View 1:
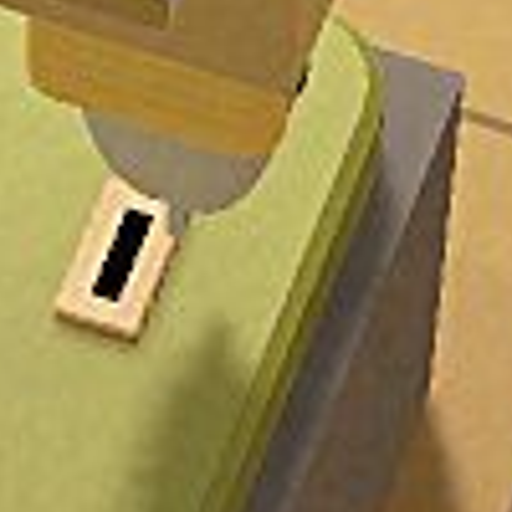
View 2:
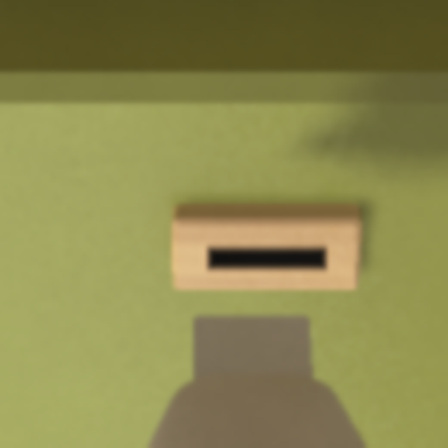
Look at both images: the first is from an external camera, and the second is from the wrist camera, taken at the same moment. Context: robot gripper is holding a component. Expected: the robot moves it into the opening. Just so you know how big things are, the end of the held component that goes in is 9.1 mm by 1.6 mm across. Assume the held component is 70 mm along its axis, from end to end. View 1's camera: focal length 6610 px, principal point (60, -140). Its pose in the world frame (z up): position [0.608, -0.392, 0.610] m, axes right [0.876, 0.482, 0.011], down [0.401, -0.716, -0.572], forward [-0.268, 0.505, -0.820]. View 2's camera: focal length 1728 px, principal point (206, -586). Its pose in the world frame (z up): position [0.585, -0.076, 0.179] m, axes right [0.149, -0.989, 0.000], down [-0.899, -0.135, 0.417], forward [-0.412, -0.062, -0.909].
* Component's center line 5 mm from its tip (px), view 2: (252, 382)
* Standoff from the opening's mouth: 11 mm
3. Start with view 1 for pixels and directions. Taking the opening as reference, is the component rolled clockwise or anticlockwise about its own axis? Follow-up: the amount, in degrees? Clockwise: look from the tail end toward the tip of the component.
0°
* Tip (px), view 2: (251, 322)
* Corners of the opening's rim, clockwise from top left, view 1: (126, 207), (155, 216), (118, 303), (89, 294)
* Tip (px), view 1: (189, 200)
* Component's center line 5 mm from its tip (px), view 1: (191, 172)
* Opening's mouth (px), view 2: (266, 258)
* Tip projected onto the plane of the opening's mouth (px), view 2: (248, 209)
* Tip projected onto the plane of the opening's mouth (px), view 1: (186, 259)
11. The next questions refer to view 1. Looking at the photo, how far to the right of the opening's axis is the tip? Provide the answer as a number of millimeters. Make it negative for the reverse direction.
6
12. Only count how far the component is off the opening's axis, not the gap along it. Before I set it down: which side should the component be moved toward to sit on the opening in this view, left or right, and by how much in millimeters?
Left, 6 millimeters
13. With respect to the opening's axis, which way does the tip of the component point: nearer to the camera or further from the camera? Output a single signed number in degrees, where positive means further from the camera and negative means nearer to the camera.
0
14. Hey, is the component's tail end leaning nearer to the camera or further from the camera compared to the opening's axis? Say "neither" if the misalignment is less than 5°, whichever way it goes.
neither
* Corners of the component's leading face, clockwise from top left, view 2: (195, 316), (306, 315), (306, 328), (195, 329)
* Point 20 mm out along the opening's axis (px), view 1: (126, 141)
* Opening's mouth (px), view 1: (122, 254)
